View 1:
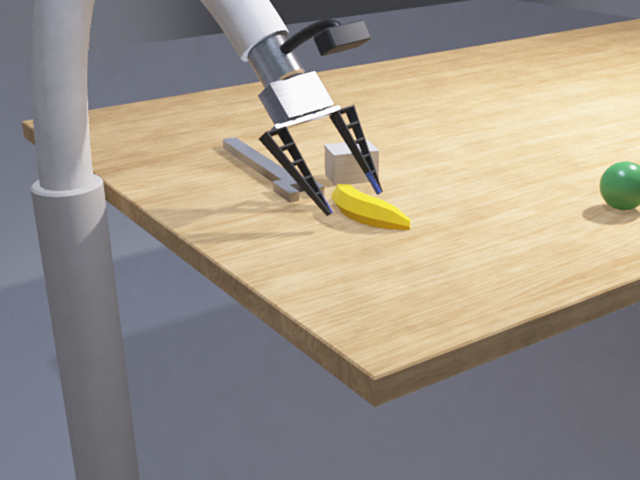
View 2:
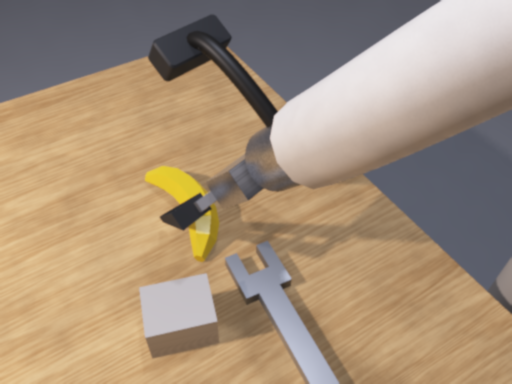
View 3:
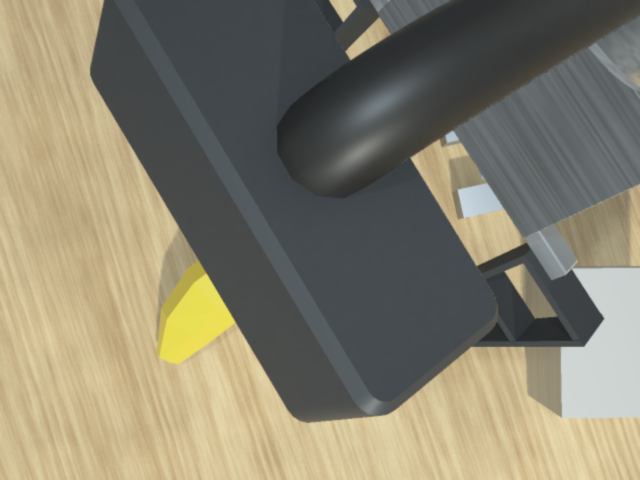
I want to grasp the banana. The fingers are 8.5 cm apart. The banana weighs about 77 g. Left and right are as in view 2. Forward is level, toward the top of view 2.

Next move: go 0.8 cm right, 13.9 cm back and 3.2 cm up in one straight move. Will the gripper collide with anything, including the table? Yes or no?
Yes
